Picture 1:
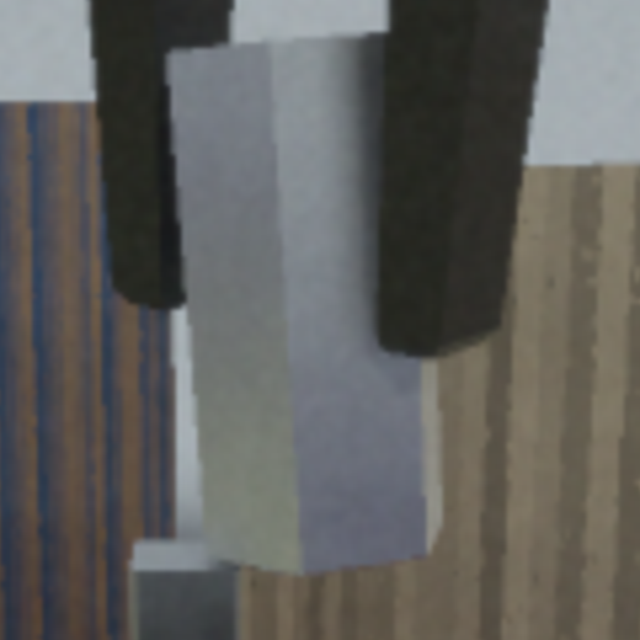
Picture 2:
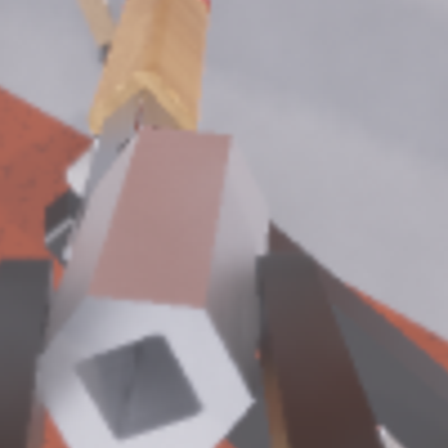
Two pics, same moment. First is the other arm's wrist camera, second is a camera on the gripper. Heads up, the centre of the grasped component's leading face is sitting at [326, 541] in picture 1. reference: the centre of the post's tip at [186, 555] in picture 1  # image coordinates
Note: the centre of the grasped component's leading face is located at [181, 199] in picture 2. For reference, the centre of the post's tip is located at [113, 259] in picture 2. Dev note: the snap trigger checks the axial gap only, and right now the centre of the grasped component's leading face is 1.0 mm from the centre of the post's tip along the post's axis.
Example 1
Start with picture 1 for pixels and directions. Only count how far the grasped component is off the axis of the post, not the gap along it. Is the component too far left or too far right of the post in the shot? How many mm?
Right, 12.3 mm
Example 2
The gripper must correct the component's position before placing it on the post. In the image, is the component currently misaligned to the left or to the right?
To the right
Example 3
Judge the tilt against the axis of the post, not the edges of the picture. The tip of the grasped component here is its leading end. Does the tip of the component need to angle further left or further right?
Further left
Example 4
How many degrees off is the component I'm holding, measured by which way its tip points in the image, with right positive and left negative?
4°
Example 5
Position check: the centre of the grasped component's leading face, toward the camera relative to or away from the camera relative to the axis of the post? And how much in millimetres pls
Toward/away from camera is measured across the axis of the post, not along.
Away, 1.6 mm
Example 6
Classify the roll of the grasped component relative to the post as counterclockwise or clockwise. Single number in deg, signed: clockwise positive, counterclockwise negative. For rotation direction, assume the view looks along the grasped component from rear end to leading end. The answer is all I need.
+15
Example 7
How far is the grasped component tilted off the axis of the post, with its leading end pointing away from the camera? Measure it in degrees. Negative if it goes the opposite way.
+1
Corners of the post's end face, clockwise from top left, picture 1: [134, 542], [239, 542], [242, 570], [130, 570]
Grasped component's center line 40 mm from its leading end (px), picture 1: [300, 67]
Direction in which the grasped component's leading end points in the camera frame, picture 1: [0.08, 0.96, 0.28]
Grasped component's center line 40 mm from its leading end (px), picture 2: [141, 377]
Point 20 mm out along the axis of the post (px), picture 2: [98, 333]
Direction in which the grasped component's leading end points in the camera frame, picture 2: [0.13, -0.42, 0.90]
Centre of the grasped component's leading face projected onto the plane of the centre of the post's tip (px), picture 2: [181, 196]
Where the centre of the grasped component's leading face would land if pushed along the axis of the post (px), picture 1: [326, 552]
